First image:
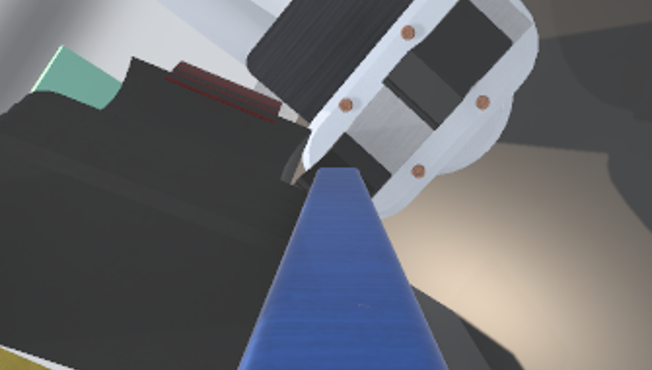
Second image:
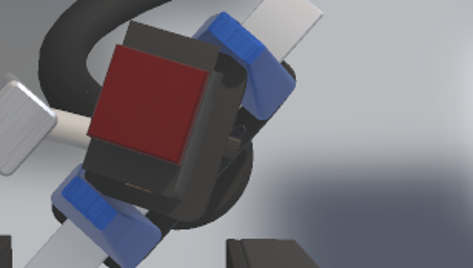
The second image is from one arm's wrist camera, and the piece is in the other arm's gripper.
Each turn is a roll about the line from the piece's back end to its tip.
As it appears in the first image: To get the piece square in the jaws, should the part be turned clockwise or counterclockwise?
Counterclockwise

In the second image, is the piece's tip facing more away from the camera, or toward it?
Toward

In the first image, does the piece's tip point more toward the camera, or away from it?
Away
